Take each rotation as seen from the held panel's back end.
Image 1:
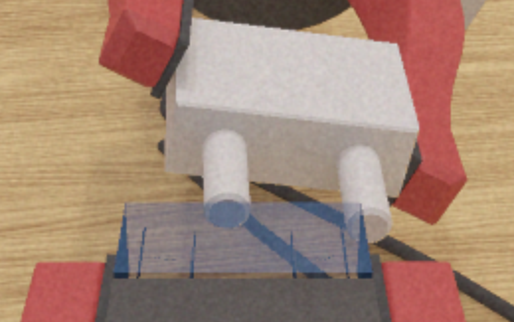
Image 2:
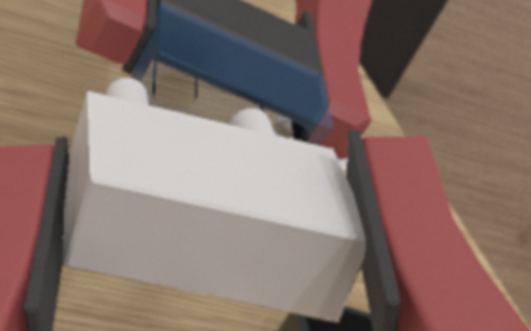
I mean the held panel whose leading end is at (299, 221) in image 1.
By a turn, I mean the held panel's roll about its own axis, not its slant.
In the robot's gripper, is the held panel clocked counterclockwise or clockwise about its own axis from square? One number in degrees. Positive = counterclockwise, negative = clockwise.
-19
